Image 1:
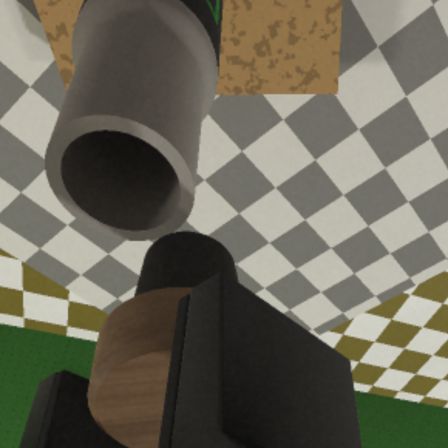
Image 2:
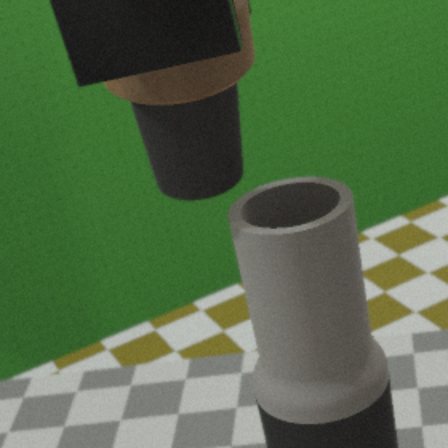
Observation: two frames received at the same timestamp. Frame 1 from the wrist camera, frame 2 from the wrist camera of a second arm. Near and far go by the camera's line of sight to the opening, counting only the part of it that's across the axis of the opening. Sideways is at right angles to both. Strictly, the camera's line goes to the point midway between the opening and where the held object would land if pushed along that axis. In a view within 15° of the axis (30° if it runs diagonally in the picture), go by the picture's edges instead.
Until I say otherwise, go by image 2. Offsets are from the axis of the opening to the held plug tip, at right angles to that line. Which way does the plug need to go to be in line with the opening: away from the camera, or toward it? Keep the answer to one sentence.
It needs to go toward the camera.

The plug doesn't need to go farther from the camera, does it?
No, it doesn't.

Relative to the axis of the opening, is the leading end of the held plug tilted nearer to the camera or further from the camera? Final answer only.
further
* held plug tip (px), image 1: (190, 271)
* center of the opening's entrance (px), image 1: (122, 184)
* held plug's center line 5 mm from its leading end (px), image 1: (190, 289)
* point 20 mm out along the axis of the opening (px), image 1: (103, 273)
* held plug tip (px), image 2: (200, 176)
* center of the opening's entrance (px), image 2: (289, 204)
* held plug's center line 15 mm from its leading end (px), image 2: (184, 96)
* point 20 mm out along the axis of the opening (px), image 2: (270, 95)
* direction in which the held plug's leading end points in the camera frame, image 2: [0.11, 0.72, 0.68]
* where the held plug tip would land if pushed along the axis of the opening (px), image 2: (209, 216)
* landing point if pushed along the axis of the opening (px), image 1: (193, 240)

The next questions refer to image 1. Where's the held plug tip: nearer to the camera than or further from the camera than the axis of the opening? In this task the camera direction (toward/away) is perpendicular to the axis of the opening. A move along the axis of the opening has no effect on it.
further

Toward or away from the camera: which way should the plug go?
Toward the camera

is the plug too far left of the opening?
no
